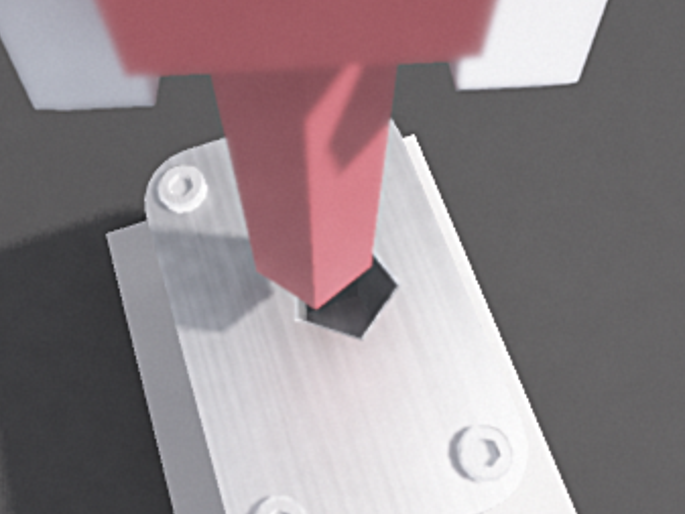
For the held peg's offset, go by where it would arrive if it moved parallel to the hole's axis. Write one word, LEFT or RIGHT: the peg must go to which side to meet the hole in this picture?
RIGHT
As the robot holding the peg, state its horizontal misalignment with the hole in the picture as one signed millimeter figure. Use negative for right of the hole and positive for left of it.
+3 mm
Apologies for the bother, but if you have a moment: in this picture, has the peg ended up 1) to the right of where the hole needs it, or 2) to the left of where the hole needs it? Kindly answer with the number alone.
2
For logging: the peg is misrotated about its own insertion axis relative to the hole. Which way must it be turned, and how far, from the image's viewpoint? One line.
counterclockwise 16 degrees
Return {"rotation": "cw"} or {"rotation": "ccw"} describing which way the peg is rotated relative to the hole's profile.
{"rotation": "cw"}
